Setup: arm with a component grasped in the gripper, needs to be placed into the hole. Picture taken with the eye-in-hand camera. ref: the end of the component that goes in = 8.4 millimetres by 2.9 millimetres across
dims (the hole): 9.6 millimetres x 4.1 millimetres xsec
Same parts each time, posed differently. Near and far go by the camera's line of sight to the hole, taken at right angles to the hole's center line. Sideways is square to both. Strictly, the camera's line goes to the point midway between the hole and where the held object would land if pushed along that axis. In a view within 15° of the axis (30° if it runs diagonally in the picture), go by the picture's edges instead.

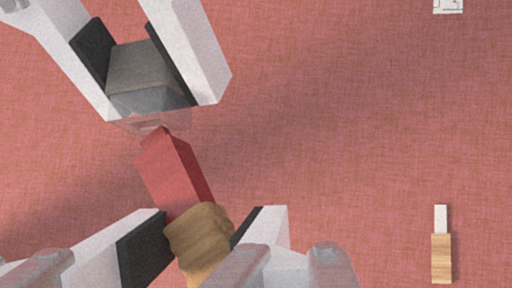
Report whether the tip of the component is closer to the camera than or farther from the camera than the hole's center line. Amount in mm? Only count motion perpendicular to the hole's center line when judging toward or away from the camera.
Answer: Farther, 1.2 mm
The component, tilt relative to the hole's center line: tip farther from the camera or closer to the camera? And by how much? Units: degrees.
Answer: Farther, 19°
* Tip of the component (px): (153, 134)
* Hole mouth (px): (149, 125)
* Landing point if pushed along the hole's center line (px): (154, 127)
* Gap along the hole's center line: 2.2 mm

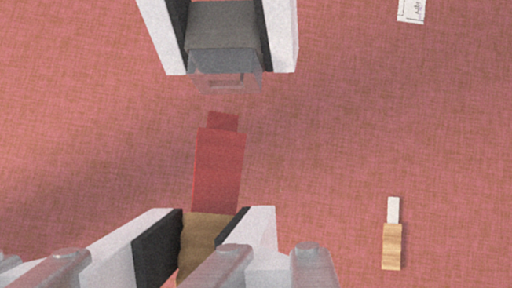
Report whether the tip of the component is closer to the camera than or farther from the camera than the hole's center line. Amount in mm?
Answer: Closer, 1.6 mm
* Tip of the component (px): (223, 114)
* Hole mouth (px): (225, 84)
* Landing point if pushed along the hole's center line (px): (226, 81)
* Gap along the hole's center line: 10.6 mm

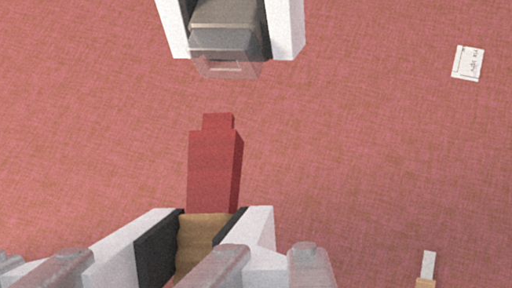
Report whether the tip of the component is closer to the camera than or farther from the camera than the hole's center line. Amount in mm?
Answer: Farther, 0.9 mm
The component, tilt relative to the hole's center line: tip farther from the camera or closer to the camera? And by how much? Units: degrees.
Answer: Closer, 5°
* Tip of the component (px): (219, 114)
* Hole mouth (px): (222, 65)
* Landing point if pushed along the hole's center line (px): (233, 70)
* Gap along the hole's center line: 16.2 mm

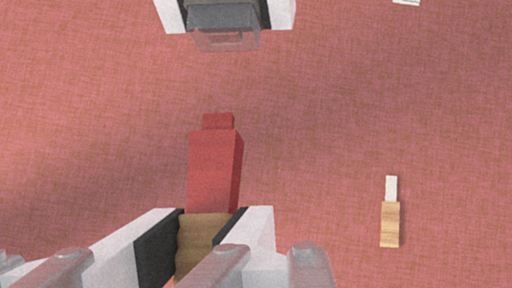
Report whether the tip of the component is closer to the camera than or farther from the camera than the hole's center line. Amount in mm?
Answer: 0.0 mm
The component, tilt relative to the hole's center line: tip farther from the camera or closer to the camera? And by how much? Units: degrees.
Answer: 0°
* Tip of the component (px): (219, 114)
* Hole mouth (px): (224, 40)
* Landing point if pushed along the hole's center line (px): (224, 40)
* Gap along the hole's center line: 24.6 mm

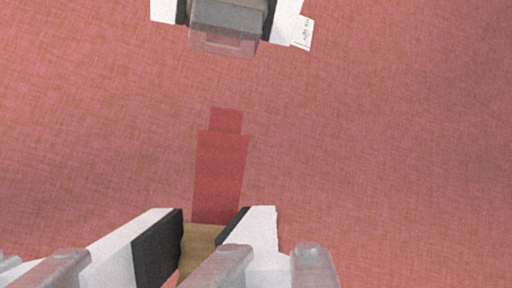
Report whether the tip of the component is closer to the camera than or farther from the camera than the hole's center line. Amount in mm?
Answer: 0.0 mm
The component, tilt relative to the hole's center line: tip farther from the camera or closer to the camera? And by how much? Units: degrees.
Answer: Closer, 23°
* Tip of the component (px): (227, 108)
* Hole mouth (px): (224, 42)
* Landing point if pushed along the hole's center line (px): (230, 42)
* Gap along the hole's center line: 21.6 mm

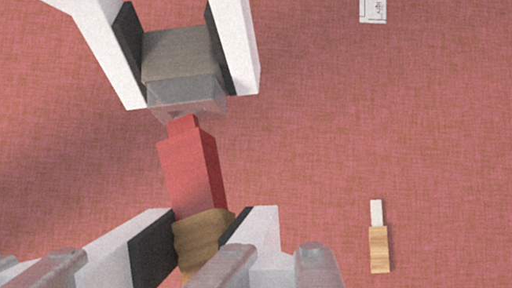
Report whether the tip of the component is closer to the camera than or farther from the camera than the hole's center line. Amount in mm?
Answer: Closer, 0.1 mm
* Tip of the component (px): (181, 119)
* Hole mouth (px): (188, 113)
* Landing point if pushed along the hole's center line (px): (181, 113)
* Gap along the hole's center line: 1.9 mm

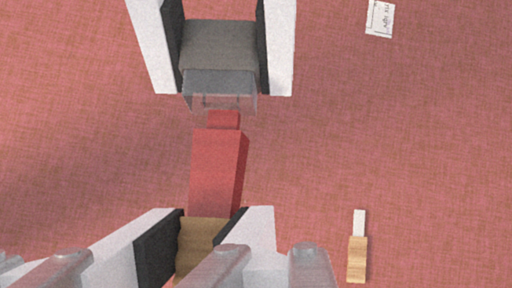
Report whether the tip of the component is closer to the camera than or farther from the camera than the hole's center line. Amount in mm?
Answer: Closer, 2.9 mm
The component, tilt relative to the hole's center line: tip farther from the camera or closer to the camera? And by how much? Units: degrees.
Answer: Closer, 7°
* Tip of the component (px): (225, 111)
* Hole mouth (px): (220, 106)
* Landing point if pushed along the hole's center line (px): (225, 102)
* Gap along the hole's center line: 2.8 mm

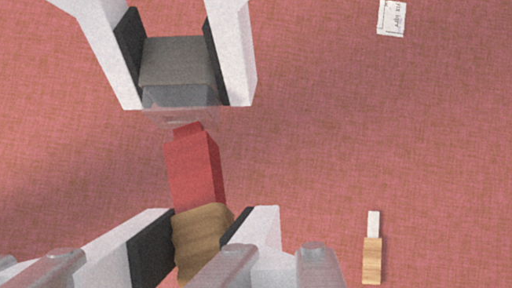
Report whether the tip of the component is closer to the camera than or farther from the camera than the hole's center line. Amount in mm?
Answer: Farther, 0.1 mm
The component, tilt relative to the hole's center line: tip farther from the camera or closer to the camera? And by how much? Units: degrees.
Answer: Farther, 15°
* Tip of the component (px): (188, 127)
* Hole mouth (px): (180, 119)
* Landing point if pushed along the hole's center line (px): (188, 120)
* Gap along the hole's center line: 2.1 mm
